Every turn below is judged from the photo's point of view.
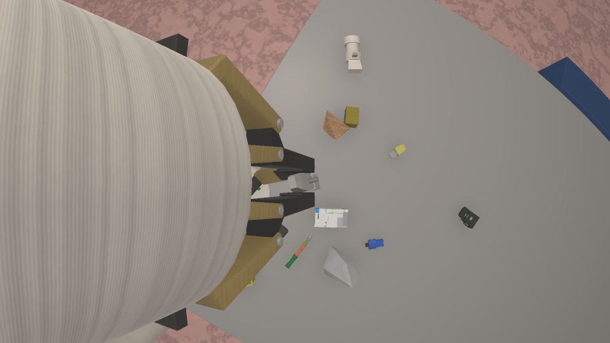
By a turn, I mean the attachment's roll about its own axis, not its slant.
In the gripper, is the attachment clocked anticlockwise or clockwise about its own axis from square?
anticlockwise
